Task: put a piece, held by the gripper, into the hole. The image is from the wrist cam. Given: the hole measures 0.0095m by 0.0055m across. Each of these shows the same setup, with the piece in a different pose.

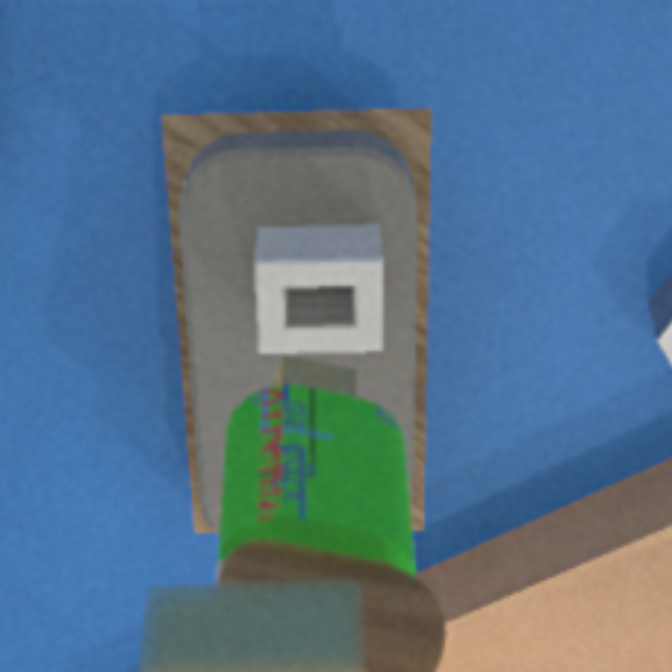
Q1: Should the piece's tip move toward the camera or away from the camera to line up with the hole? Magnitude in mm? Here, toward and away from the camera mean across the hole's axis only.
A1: toward, 2.6 mm

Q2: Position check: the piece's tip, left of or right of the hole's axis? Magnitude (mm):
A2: left, 0.5 mm

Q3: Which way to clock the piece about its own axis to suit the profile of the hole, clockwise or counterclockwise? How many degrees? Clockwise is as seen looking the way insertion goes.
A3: counterclockwise, 15.5°

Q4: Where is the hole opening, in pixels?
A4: [319, 307]

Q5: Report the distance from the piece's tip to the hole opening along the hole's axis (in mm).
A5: 17.9 mm

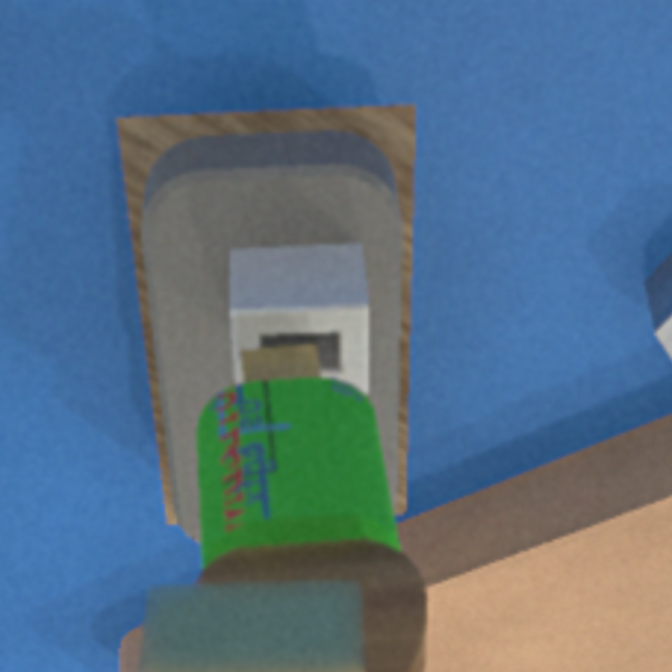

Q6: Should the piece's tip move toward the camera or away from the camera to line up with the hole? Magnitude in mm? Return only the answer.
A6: toward, 0.3 mm

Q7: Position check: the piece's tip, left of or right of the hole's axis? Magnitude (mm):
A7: left, 2.8 mm

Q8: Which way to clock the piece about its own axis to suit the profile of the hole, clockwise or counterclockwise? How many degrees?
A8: 0.0°

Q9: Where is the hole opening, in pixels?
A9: [301, 354]

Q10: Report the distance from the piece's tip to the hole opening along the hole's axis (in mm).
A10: 1.5 mm

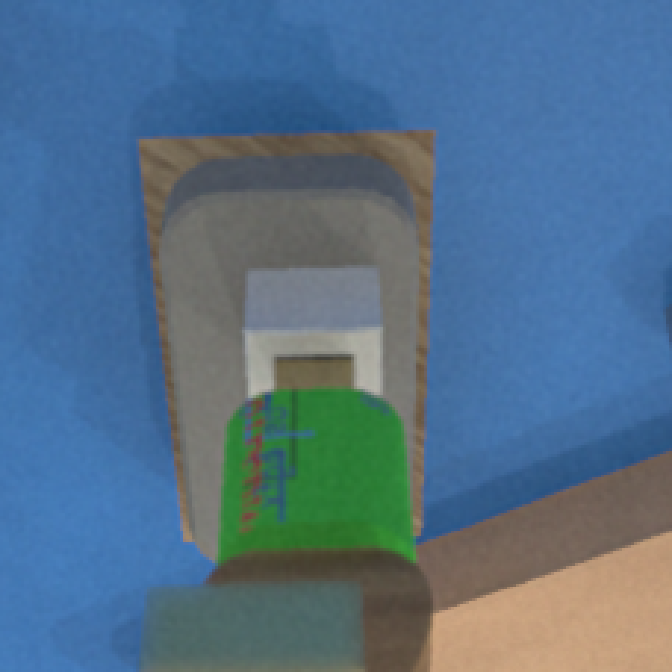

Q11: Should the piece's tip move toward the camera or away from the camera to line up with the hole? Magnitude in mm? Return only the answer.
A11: 0.0 mm

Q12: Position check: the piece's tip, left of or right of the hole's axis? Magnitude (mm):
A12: 0.0 mm

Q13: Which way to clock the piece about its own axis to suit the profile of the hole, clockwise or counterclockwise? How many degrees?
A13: 0.0°

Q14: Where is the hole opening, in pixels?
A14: [314, 375]

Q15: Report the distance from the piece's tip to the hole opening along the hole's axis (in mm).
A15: 0.2 mm
